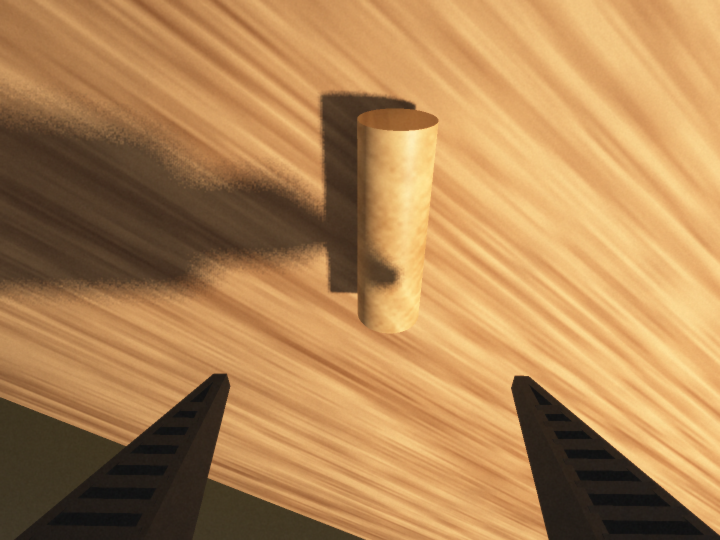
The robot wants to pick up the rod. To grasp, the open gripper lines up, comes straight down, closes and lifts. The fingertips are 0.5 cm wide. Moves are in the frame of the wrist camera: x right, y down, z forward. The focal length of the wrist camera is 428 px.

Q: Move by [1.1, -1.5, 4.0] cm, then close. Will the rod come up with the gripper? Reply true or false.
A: false

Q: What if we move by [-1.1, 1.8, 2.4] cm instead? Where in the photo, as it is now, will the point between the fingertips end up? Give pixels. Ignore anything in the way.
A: [336, 416]

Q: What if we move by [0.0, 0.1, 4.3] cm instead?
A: [367, 353]

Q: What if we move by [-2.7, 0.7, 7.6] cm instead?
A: [308, 353]

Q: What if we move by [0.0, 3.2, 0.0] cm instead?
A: [369, 494]

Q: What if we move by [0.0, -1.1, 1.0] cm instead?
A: [368, 336]

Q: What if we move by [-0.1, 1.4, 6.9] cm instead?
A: [364, 371]

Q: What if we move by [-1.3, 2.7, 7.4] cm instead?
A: [338, 398]

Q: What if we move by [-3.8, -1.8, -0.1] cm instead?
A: [235, 319]
